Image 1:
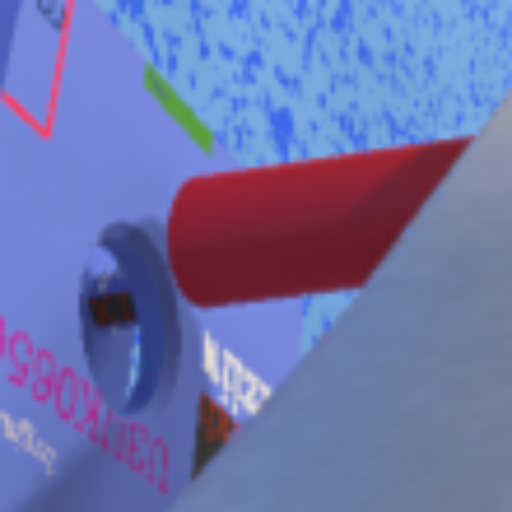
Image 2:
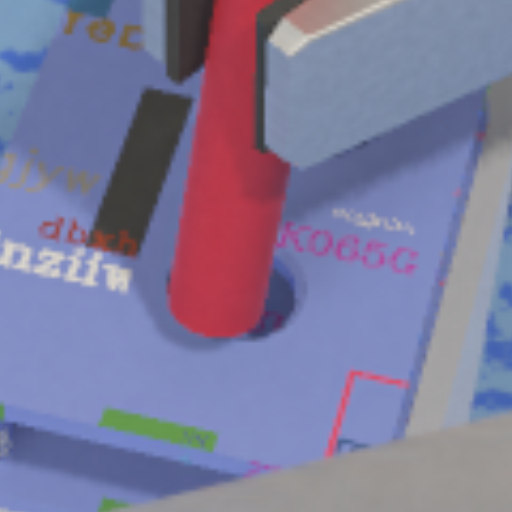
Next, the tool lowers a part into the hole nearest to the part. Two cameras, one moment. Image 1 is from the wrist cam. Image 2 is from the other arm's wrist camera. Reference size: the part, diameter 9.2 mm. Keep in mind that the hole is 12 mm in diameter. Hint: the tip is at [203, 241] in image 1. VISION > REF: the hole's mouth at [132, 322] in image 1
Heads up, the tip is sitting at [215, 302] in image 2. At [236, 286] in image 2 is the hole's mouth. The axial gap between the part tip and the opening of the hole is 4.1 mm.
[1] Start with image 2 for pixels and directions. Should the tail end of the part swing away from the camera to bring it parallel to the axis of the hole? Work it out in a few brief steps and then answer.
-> If it were straight, the part would be seen about 38° from end-on
It's seen about 44° from end-on
Its tail end leans 44 - 38 = 6° away from the camera, so its tip points toward the camera
Final answer: No
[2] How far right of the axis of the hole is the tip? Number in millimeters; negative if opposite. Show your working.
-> Tip at [215, 302], hole at [236, 286]
Gap along the axis ≈ 4.1 mm
Pushed straight in, it lands at [213, 328]
Its miss has a component of 19.7 px left
Scale that way ≈ 10.3 px/mm
Offset = 19.7 / 10.3 = 1.9 mm
Final answer: -1.9
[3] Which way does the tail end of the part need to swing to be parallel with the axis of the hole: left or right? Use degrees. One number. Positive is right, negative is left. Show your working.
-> Tip at [215, 302]
20 mm back along its center line: [242, 153]
If it were straight, that would be at [225, 167]
The difference has a component of 16.2 px right
At about 11.04 px/mm, that's 16.2 / 11.04 = 1.5 mm
Its tail end leans asin(1.5 / 20) = 4° that way, so its tip points left
Final answer: -4
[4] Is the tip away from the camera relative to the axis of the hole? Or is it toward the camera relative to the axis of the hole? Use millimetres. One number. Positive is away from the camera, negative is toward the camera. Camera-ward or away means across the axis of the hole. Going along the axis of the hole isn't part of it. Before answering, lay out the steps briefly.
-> Image 2: tip at [215, 302], hole at [236, 286]
Image 1: tip at [203, 241], hole at [132, 322]
Let g be the gap along the axis, d the offset away from image 2's camera, and s the offset to the right in image 2
s ≈ -1.9 mm
In image 2 it looks -1.7 mm out along the axis: 0.62 g + 0.79 d = -1.7
In image 1 it looks 5.3 mm out along the axis: 0.89 g - 0.14 d - 0.43 s = 5.3
Solving: g = 4.2 mm, d = -5.4 mm
Final answer: -5.4
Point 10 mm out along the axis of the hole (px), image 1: [272, 293]
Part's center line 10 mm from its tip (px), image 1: [333, 223]
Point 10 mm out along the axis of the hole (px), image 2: [241, 221]
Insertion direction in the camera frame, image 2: [-0.10, 0.64, 0.76]
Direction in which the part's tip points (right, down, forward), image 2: [-0.17, 0.70, 0.69]
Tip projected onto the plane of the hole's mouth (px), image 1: [148, 253]
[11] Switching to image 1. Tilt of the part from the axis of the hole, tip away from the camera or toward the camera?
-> Away
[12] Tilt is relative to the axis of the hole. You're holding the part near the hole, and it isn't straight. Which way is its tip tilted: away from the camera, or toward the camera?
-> away
